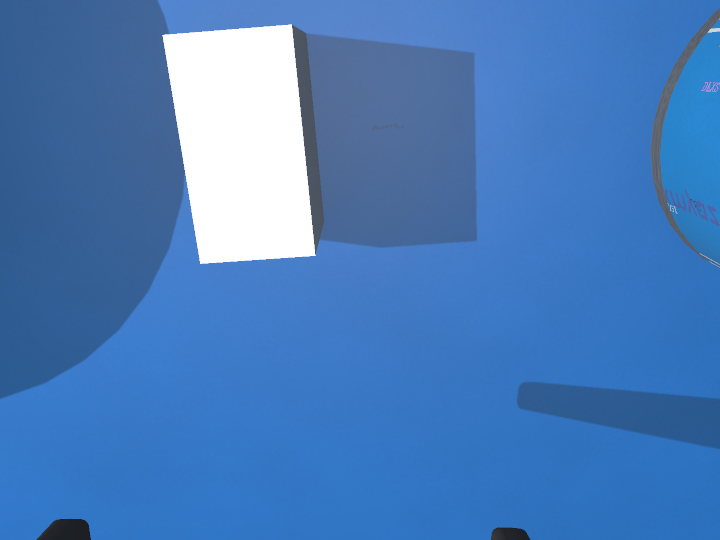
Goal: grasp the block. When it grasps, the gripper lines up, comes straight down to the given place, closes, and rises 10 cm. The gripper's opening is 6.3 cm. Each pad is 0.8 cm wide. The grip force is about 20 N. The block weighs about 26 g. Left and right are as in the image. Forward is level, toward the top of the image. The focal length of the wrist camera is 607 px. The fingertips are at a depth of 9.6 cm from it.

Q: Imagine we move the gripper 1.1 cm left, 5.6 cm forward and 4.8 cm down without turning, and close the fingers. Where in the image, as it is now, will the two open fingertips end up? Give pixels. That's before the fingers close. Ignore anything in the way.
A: (98, 137) and (408, 143)

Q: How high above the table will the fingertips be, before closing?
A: 1.9 cm

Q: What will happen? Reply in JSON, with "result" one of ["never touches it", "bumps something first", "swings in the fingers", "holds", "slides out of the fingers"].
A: {"result": "holds"}
